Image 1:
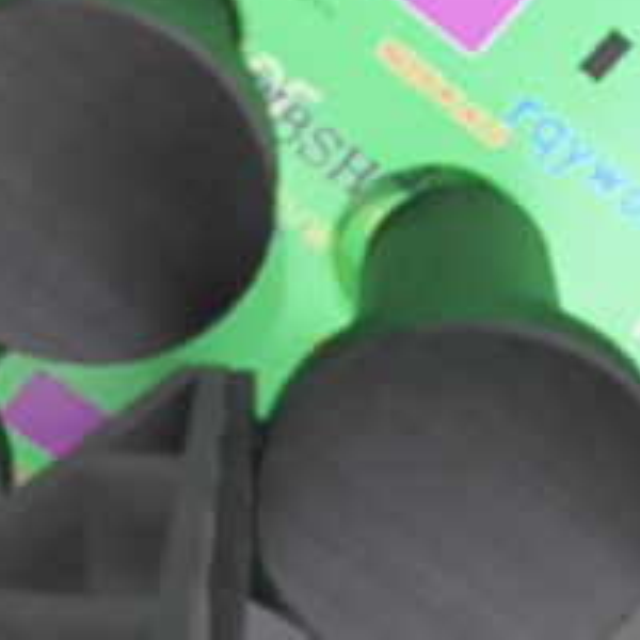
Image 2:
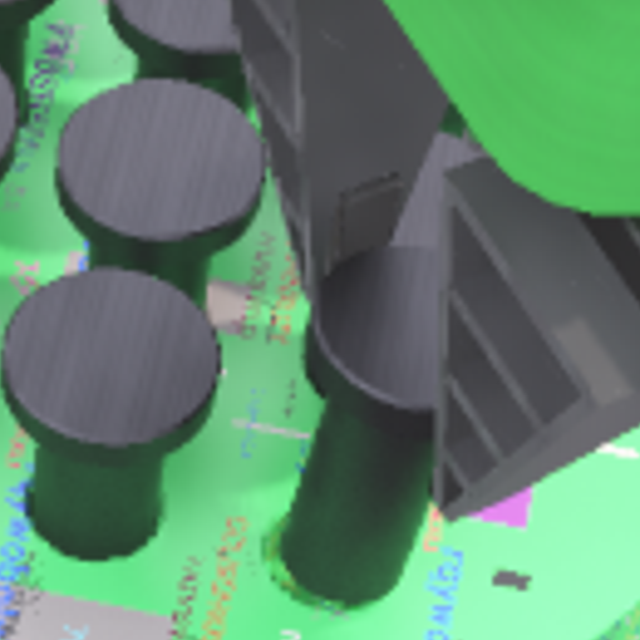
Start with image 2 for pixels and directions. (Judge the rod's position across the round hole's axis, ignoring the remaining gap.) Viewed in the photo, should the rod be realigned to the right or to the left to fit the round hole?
Left
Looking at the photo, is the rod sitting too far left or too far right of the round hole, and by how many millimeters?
Too far right, 1 mm
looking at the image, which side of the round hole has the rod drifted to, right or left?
right
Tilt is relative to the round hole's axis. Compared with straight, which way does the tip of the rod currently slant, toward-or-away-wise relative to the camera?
Toward the camera
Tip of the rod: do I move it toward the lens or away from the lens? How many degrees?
Away from the lens, 6°
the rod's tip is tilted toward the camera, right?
yes
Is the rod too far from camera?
No
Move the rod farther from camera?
Yes
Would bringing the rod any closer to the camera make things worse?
Yes
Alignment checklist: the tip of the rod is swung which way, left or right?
left
